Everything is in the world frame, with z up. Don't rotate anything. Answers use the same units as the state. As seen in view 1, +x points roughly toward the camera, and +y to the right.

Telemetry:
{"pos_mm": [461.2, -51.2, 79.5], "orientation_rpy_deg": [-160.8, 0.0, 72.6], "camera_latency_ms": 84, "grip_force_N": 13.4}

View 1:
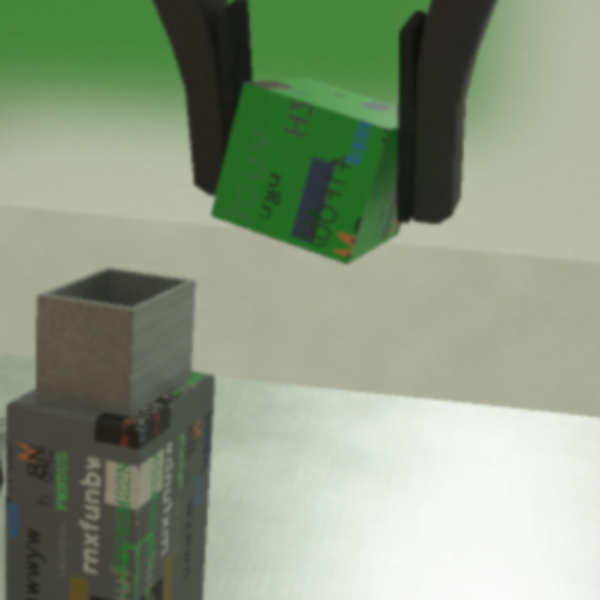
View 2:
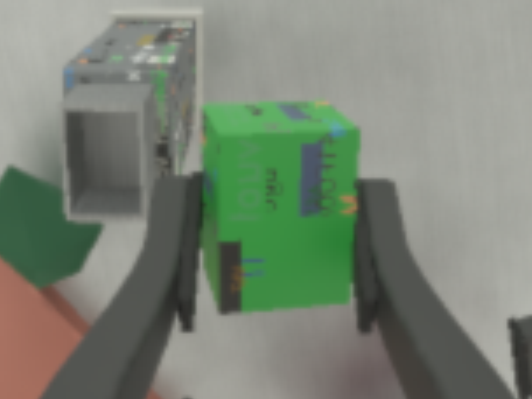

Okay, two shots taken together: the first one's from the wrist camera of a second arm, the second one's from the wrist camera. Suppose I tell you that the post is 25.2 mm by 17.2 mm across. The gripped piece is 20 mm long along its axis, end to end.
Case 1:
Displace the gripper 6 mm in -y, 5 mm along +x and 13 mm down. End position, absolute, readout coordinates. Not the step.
[466.2, -57.2, 66.5]

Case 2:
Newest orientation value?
[-160.8, 0.0, 72.6]
